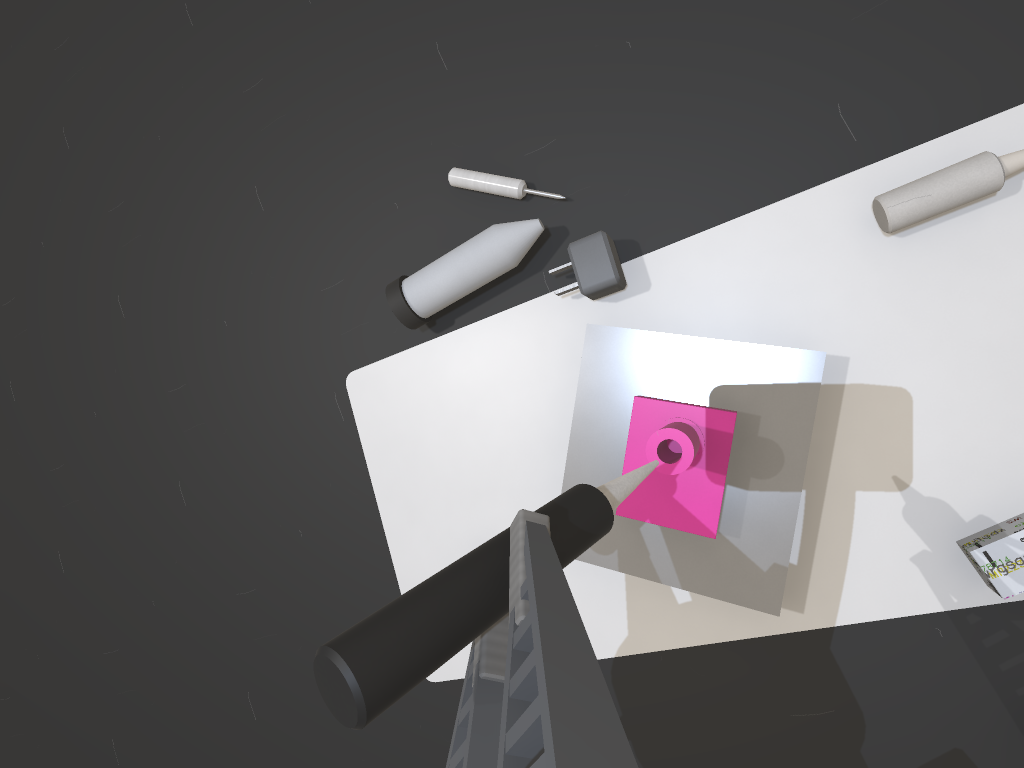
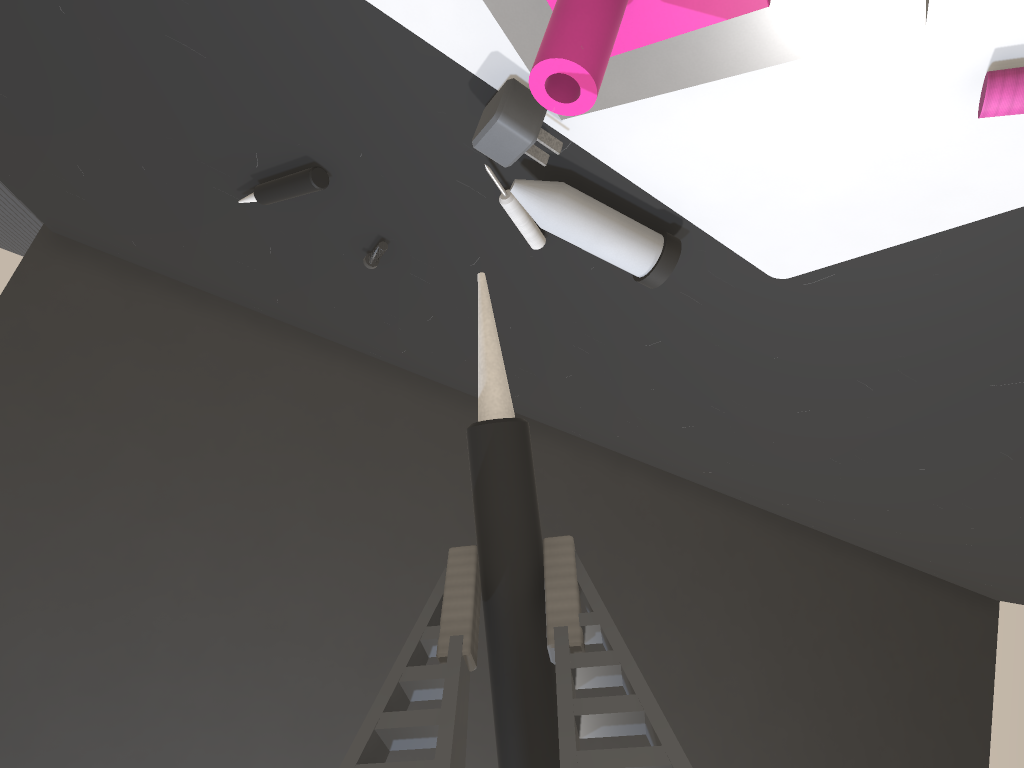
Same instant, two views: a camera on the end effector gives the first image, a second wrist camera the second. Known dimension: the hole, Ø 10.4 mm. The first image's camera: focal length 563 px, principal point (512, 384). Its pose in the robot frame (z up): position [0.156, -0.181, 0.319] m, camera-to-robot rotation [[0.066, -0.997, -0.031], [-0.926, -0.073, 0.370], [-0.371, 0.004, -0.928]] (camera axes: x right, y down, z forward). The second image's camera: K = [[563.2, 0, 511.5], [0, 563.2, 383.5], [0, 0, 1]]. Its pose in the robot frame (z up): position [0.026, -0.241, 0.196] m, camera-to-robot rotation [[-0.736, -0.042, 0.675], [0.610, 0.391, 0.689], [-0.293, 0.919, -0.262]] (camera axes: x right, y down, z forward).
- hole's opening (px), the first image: (669, 451)
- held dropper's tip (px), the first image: (656, 462)
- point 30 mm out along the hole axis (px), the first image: (660, 460)
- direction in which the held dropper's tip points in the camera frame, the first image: [0.65, -0.23, 0.72]
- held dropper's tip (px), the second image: (481, 273)
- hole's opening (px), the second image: (562, 88)
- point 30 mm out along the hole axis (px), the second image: (531, 177)
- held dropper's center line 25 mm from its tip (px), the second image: (491, 370)
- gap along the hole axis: 60.2 mm
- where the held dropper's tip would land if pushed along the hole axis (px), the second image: (547, 86)
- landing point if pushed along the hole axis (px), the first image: (675, 443)

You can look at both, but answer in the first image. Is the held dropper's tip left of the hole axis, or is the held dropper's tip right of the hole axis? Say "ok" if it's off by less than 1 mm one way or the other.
right

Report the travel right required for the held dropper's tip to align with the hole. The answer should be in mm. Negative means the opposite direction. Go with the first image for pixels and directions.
-2.5

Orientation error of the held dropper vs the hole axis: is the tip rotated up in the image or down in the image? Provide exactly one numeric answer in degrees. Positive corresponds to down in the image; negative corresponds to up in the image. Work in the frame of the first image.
-13.1

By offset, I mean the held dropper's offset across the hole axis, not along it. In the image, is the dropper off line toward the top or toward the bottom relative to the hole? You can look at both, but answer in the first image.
Toward the top

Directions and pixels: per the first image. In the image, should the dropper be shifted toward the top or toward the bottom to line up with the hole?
Toward the bottom

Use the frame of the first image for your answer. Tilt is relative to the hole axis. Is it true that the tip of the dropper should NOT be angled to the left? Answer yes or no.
no

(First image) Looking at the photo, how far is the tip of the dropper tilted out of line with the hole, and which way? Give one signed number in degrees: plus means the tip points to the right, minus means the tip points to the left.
19.6°

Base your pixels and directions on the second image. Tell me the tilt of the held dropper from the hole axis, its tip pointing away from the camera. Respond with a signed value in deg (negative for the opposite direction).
-0.7

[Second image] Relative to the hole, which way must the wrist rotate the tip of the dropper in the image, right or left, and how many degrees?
Right, 23.9 degrees

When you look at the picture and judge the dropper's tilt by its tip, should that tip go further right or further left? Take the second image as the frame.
The tip should go further right.
